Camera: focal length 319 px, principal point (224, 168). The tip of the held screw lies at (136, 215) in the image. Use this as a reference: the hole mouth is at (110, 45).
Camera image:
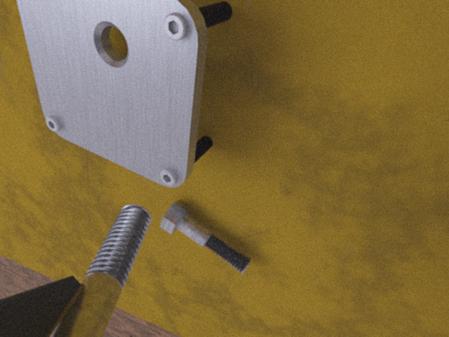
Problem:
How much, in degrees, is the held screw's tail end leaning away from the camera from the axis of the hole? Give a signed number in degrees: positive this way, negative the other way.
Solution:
-16
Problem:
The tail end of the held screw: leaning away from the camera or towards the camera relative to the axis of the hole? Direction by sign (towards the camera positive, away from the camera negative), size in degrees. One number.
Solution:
16
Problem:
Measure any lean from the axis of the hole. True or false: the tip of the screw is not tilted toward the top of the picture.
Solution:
False
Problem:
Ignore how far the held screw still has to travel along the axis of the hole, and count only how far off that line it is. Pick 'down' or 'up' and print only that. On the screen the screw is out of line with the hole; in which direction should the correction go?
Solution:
up
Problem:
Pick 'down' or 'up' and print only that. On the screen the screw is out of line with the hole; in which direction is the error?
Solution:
down
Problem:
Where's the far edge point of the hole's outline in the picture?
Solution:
(102, 53)
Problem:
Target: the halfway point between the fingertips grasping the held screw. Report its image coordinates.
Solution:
(91, 322)
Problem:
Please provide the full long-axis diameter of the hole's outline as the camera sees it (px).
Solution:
38
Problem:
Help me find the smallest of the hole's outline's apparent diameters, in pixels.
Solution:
24
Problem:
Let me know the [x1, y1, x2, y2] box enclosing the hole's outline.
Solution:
[97, 26, 124, 62]
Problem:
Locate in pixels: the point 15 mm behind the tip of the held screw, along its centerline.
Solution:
(112, 265)
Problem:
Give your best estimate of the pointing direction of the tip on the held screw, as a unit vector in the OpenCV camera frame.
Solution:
[0.11, -0.57, 0.81]
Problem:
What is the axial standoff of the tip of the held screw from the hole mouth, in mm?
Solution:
21.6
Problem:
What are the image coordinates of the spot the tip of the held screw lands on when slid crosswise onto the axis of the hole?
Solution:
(37, 68)
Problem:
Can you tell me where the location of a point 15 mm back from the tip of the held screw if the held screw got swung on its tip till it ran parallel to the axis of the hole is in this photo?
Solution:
(90, 259)
